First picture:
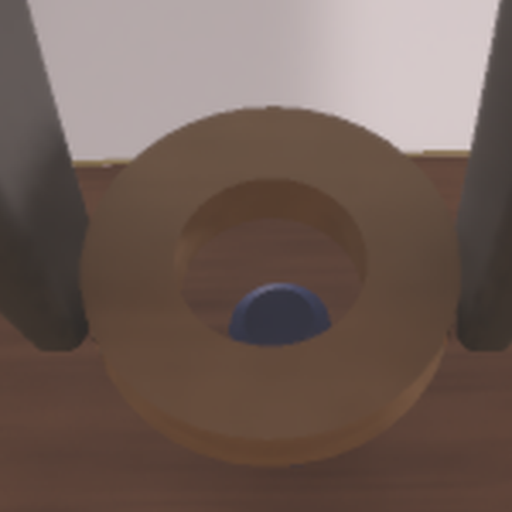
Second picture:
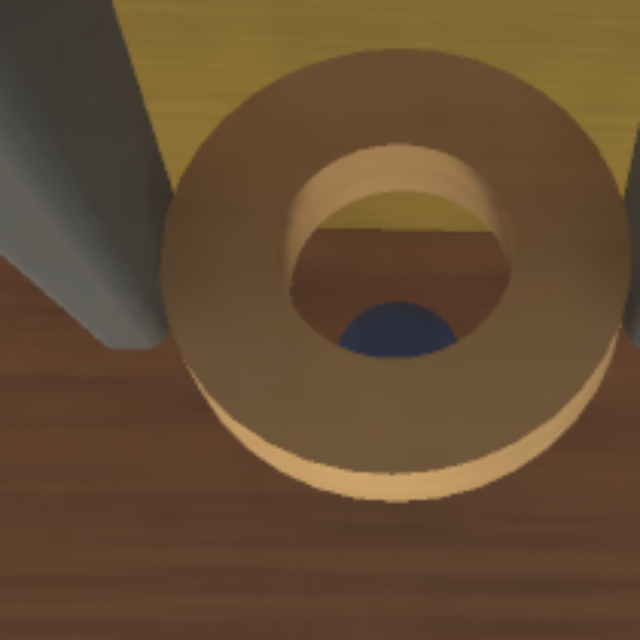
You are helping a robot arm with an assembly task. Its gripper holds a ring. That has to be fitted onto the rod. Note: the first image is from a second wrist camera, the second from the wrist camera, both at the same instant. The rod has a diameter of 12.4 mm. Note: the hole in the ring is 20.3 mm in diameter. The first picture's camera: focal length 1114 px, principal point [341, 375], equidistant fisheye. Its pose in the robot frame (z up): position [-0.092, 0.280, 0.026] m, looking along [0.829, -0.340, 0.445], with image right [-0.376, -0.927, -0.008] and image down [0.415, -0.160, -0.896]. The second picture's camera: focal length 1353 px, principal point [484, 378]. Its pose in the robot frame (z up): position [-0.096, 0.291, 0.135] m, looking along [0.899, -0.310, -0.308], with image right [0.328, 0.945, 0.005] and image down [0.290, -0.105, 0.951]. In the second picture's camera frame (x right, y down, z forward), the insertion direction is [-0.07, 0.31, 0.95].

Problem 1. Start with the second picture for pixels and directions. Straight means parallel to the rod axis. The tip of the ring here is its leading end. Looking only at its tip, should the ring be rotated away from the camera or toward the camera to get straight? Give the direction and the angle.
Away from the camera, 2.7°
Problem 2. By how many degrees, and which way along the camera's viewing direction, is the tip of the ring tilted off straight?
2.7° toward the camera
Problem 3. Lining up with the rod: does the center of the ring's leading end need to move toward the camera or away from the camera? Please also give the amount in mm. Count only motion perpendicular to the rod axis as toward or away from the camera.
toward, 2.8 mm
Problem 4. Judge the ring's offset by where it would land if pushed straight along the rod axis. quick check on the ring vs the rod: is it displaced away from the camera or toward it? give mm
away from the camera, 2.8 mm
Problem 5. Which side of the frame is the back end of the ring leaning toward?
Left
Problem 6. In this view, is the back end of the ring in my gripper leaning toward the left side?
Yes
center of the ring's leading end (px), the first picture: [271, 295]
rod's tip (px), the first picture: [278, 318]
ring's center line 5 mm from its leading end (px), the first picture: [271, 274]
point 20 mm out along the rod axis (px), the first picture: [266, 225]
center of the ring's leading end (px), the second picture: [401, 288]
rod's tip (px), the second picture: [399, 353]
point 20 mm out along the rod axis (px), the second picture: [401, 275]
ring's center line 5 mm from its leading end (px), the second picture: [398, 265]
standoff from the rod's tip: 10.1 mm
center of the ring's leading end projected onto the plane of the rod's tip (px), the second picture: [400, 326]
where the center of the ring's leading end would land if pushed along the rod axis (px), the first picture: [277, 338]
